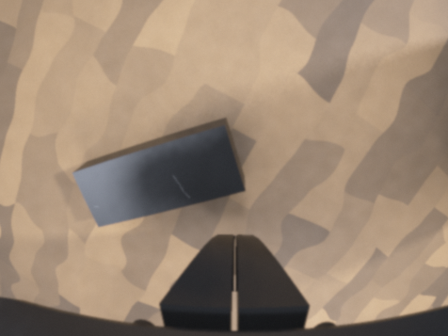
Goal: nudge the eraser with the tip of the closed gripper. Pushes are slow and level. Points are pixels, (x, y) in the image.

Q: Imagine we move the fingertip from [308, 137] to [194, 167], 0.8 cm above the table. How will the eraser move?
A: It slides along with almost no turn.

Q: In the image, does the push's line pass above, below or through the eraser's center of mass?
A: Through it

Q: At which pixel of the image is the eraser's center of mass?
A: [157, 175]

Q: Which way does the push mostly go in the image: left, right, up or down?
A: left
